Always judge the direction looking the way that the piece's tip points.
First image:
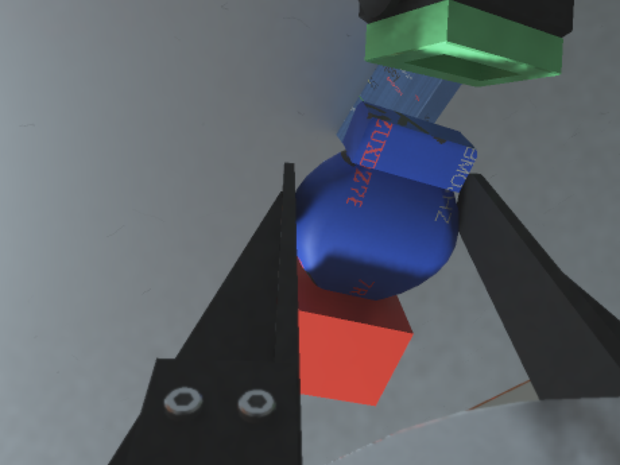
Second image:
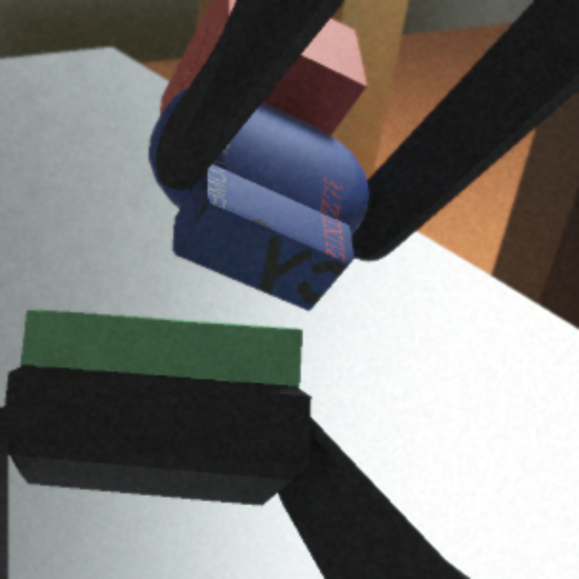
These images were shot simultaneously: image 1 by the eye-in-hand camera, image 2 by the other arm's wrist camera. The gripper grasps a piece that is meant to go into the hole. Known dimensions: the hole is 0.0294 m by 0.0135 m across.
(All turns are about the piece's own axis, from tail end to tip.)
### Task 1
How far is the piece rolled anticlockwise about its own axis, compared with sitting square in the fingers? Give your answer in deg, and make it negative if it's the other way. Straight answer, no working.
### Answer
-6
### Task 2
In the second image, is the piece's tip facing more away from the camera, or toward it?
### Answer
Toward
